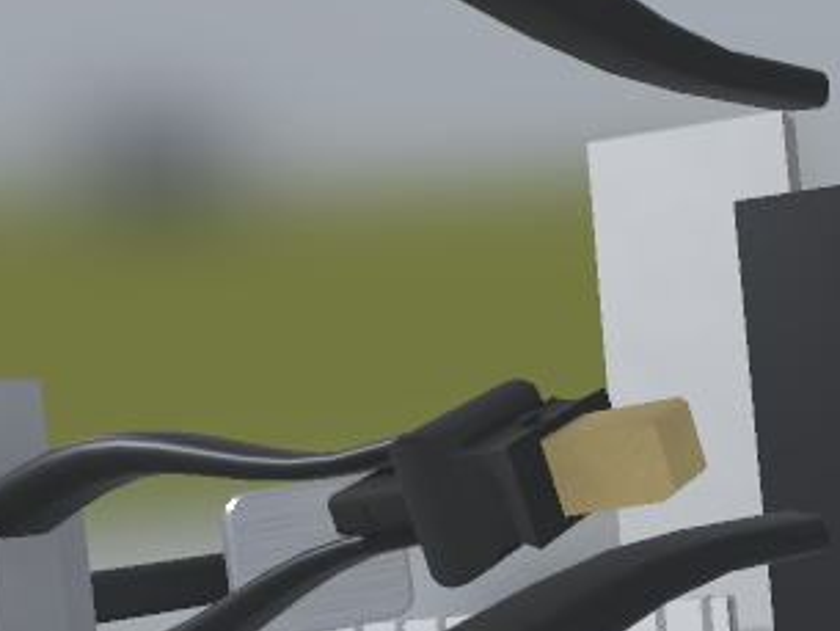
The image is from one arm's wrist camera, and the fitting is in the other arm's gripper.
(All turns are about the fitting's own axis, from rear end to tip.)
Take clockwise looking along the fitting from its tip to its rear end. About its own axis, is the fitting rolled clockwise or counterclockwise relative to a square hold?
Counterclockwise
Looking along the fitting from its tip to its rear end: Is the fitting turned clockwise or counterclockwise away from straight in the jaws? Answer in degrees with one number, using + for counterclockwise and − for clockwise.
18
